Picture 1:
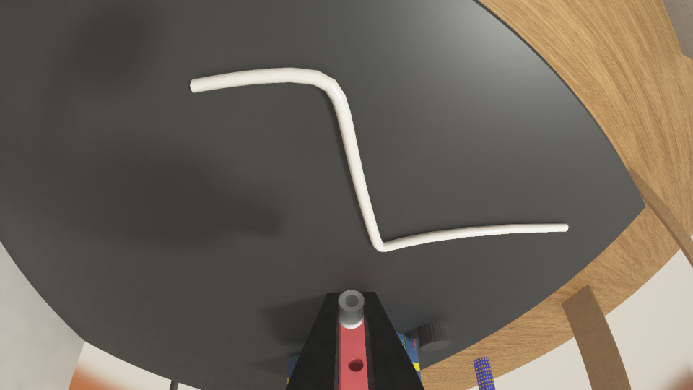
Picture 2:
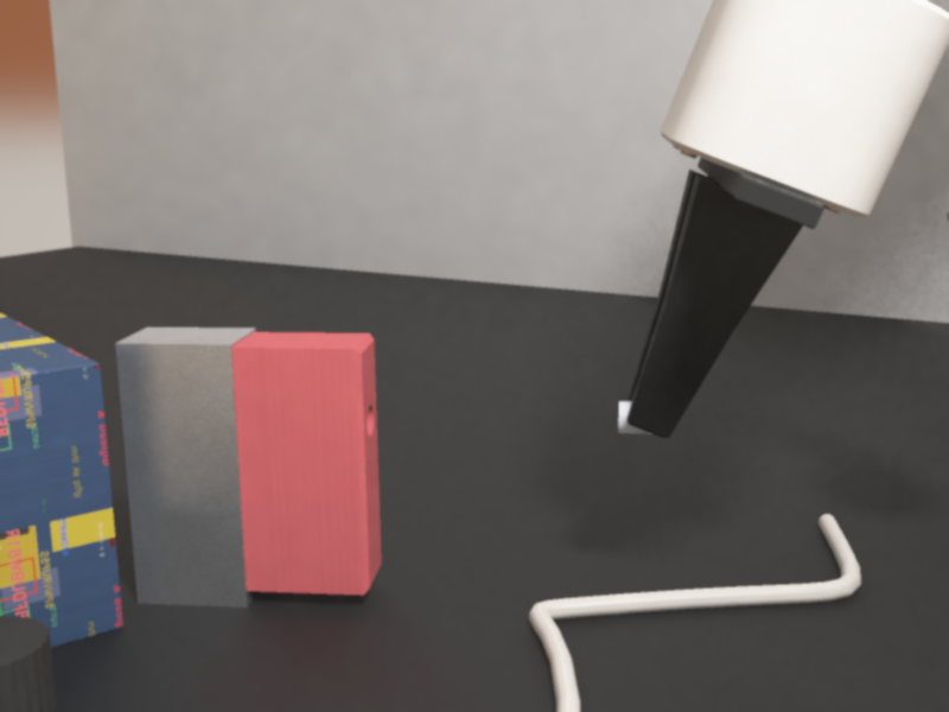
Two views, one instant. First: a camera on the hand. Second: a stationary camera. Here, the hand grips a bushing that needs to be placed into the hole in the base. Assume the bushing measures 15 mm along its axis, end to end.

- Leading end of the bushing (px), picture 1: (350, 318)
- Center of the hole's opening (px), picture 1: (355, 364)
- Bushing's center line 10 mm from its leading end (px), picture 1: (351, 306)
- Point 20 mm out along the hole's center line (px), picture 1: (356, 355)
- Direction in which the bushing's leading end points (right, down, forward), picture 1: [0.00, 0.77, 0.63]
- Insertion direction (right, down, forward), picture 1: [0.02, 0.77, 0.64]
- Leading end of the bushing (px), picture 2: (618, 417)
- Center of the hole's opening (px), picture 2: (370, 420)
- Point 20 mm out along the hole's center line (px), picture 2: (432, 422)
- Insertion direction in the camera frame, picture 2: [-0.99, -0.01, 0.11]
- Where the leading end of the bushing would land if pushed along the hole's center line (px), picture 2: (372, 412)
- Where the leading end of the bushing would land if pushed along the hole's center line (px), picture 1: (349, 366)
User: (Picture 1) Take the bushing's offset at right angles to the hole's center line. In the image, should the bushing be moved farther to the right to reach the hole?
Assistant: Yes
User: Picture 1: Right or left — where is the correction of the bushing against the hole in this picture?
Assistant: Right
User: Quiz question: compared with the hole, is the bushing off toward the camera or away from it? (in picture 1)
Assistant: Toward it
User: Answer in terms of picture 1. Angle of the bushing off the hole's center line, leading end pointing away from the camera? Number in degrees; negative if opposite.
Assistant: -1
